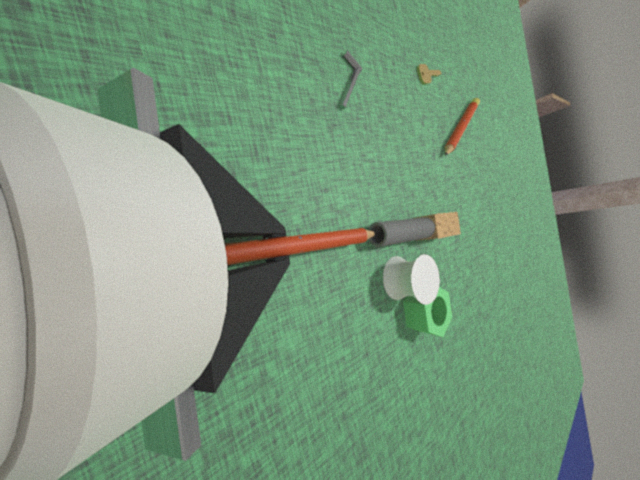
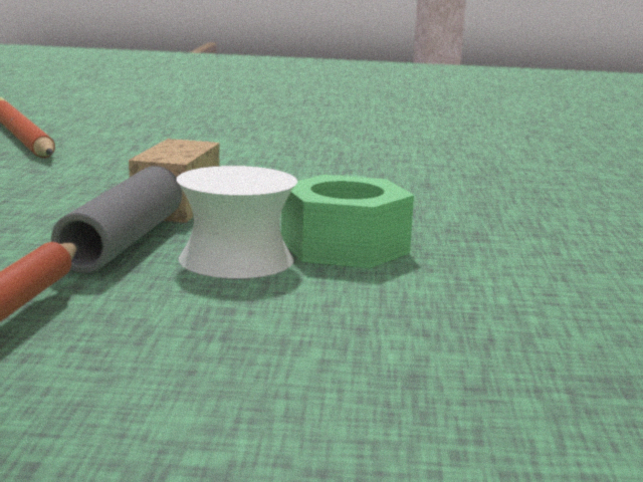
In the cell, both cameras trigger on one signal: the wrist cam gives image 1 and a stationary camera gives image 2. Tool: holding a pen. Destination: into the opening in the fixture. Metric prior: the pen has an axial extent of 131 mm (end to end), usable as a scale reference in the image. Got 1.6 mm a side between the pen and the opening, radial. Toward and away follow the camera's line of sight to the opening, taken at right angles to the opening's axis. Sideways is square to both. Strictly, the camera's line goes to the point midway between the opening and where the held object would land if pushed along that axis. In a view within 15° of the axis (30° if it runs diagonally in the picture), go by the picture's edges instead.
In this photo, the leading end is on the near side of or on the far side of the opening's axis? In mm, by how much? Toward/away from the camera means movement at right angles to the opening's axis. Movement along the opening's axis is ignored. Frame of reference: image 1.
0 mm

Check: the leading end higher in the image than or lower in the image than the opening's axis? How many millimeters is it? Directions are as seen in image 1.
higher, 1 mm

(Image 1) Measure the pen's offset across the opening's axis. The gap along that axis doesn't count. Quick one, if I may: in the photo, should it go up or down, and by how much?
Down, 1 mm
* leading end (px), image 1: (375, 233)
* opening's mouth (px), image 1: (376, 234)
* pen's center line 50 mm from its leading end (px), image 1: (322, 240)
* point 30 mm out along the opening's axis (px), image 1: (346, 238)
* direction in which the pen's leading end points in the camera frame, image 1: [0.80, -0.11, 0.59]
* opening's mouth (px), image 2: (79, 243)
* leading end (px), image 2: (76, 244)
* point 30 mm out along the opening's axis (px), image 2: (31, 276)
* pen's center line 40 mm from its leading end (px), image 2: (9, 290)
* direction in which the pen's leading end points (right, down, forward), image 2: [0.19, -0.29, 0.94]
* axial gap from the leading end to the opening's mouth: 0 mm
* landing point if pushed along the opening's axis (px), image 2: (76, 244)
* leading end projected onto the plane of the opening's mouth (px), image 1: (376, 233)
